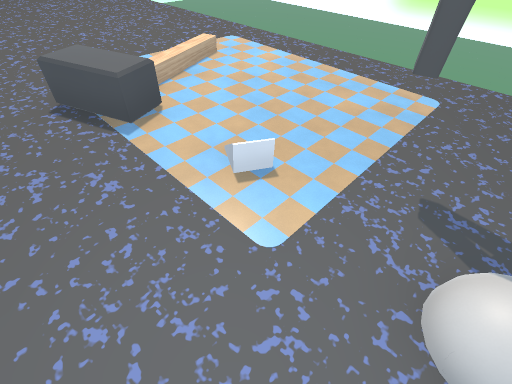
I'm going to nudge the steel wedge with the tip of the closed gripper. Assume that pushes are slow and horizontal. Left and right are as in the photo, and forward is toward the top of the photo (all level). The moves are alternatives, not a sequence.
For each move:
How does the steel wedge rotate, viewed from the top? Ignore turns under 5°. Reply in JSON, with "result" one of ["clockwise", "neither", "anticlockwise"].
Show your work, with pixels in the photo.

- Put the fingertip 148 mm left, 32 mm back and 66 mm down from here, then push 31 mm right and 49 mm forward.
Center of mass: (249, 151)
Path: (184, 181) to (235, 142)
Looking along the push, its line passes 11 mm left of the center of mass.
Pushing on the left turns it clockwise.
Answer: {"result": "clockwise"}

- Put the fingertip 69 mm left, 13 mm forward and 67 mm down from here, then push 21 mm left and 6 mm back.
Center of mass: (249, 151)
Path: (296, 147) to (269, 151)
Looking along the push, its line passes 12 mm left of the center of mass.
Pushing on the left turns it clockwise.
Answer: {"result": "clockwise"}

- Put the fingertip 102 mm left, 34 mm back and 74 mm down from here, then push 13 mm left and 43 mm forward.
Center of mass: (249, 151)
Path: (253, 194) to (238, 156)
Looking along the push, its line passes 10 mm left of the center of mass.
Pushing on the left turns it clockwise.
Answer: {"result": "clockwise"}

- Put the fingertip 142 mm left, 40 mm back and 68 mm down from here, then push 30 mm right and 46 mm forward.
Center of mass: (249, 151)
Path: (192, 192) to (241, 152)
The line of the push goes through the center of mass.
That leaves almost no lever to turn it.
Answer: {"result": "neither"}
